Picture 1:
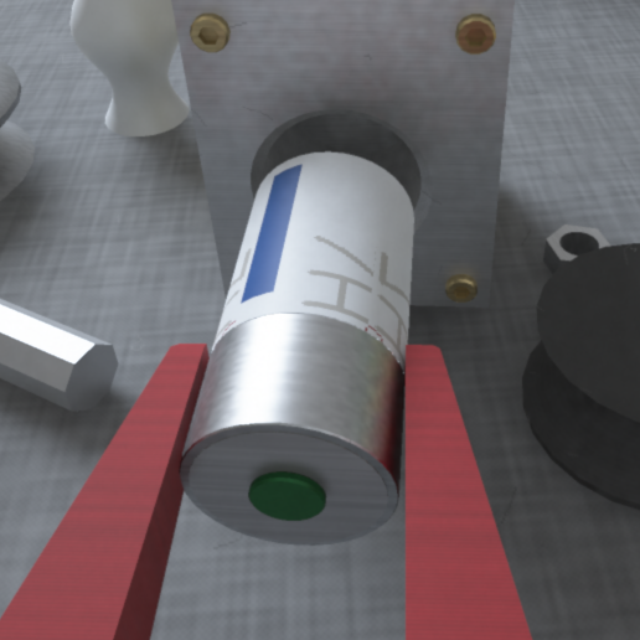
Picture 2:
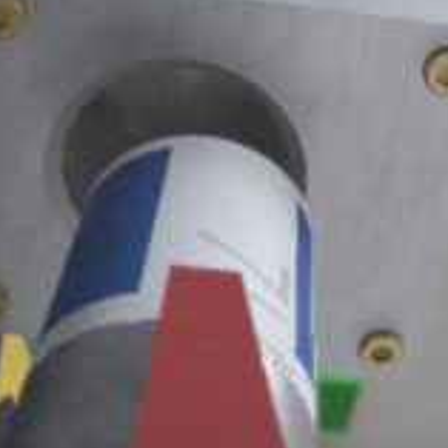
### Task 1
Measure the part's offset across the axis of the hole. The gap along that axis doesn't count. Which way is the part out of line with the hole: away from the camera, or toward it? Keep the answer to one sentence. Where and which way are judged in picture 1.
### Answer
It is out of line toward the camera.
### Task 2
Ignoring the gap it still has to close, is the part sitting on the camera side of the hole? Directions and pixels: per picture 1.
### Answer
Yes
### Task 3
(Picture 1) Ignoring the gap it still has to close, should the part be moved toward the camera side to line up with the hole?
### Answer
No
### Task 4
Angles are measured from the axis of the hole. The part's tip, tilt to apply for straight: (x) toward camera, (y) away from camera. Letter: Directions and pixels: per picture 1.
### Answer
y
